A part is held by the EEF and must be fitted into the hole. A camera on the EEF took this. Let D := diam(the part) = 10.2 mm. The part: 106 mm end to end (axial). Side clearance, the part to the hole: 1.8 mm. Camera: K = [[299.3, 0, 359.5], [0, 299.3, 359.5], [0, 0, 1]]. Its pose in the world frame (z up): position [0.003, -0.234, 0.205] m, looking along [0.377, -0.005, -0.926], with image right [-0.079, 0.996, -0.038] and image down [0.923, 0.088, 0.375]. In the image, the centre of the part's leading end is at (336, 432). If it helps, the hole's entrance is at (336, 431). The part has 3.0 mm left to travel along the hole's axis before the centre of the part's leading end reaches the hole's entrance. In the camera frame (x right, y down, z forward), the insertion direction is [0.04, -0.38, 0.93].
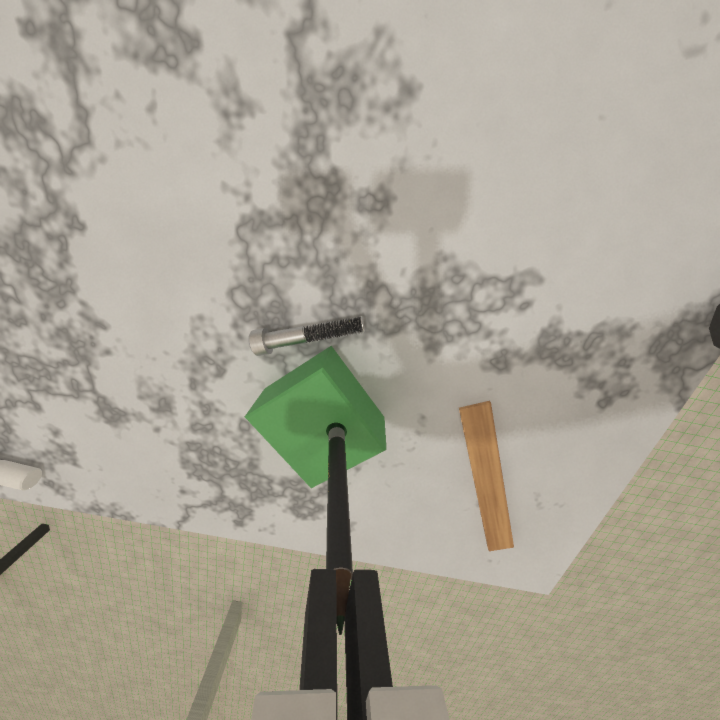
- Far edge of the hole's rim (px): (334, 439)
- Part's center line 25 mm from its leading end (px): (337, 459)
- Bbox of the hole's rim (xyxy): [326, 422, 346, 440]
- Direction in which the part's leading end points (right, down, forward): [-0.08, -0.38, 0.92]
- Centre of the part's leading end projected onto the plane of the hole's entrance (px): (337, 430)
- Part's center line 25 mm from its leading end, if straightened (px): (331, 459)
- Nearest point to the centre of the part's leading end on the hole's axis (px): (335, 434)
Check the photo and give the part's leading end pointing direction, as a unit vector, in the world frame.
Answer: [0.00, -0.12, -0.99]
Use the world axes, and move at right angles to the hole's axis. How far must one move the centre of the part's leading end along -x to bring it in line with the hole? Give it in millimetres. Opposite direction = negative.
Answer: -1.0
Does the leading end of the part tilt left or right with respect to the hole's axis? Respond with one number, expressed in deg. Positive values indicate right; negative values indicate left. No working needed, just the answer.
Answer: -7
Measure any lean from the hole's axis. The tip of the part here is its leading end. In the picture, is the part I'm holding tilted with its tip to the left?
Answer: Yes
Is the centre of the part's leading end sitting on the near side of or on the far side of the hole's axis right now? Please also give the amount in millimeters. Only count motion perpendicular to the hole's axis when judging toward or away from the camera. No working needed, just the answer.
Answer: 1.0 mm to the near side
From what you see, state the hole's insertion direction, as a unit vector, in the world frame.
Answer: [0.00, 0.00, -1.00]
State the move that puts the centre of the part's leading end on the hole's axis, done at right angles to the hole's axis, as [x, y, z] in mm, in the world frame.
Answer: [1.0, -0.4, 0.0]
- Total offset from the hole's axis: 1.1 mm
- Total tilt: 7°
